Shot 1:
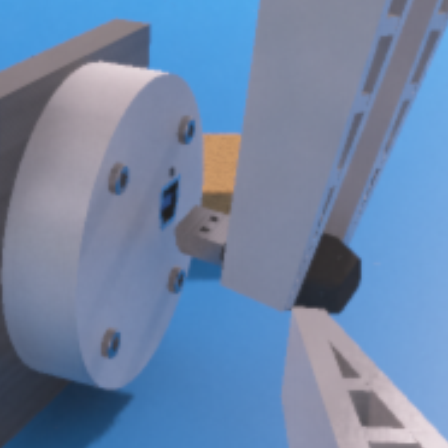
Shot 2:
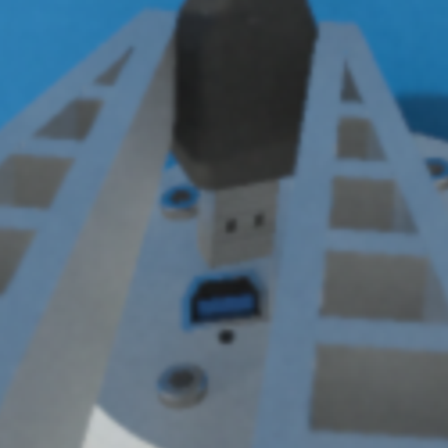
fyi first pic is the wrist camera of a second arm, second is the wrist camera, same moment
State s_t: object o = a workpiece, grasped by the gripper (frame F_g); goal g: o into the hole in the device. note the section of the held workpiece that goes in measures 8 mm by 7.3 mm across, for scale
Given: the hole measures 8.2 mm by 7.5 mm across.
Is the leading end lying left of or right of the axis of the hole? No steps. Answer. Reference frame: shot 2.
right
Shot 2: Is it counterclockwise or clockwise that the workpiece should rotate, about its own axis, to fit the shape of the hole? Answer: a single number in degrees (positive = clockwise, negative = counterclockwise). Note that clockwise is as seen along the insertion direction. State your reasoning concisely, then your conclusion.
Across its leading end, its midline runs from (198, 252) to (260, 239)
Matched to the hole, that would run from (196, 245) to (263, 246)
So it's rolled about 20° counterclockwise
=> 20
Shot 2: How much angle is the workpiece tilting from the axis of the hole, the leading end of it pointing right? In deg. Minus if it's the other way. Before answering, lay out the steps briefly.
Leading end at (229, 246)
30 mm back along its center line: (248, 23)
If it were straight, that would be at (206, 32)
The difference has a component of 42.9 px right
At about 9.03 px/mm, that's 42.9 / 9.03 = 4.8 mm
Its tail end leans asin(4.8 / 30) = 9° that way, so its leading end points left
=> -9
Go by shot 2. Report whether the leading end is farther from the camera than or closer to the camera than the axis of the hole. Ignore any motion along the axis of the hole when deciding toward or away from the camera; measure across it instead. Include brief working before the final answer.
Shot 2: leading end at (229, 246), hole at (225, 299)
Shot 1: leading end at (185, 229), hole at (169, 203)
Let g be the gap along the axis, d the offset away from shot 2's camera, and s the offset to the right in shot 2
s ≈ 1.3 mm
In shot 2 it looks 6.1 mm out along the axis: 0.76 g + 0.65 d = 6.1
In shot 1 it looks 4.5 mm across the axis (down is positive): 0.91 d + 0.42 s = 4.5
Solving: g = 4.3 mm, d = 4.3 mm
=> farther
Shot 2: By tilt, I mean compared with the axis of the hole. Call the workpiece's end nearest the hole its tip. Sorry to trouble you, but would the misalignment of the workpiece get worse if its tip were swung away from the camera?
No
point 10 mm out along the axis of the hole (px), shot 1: (216, 212)
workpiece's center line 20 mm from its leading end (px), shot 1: (274, 260)
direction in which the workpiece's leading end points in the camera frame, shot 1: [-0.85, -0.28, 0.45]
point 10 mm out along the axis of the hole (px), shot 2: (217, 232)
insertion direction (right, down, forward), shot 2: [0.04, 0.89, 0.45]
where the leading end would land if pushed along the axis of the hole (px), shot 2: (233, 273)
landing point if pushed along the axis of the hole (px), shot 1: (165, 225)
